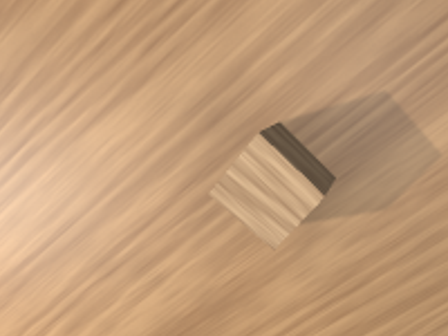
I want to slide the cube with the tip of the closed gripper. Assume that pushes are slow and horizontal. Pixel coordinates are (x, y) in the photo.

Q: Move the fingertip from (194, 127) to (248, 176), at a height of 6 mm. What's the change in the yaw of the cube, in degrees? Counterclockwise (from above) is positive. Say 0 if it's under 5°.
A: 41
